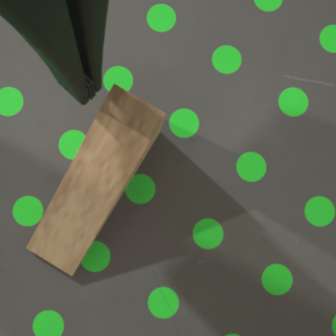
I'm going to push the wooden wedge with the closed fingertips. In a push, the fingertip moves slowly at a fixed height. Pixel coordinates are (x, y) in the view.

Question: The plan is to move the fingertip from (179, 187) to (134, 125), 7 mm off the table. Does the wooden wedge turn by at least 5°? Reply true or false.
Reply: true
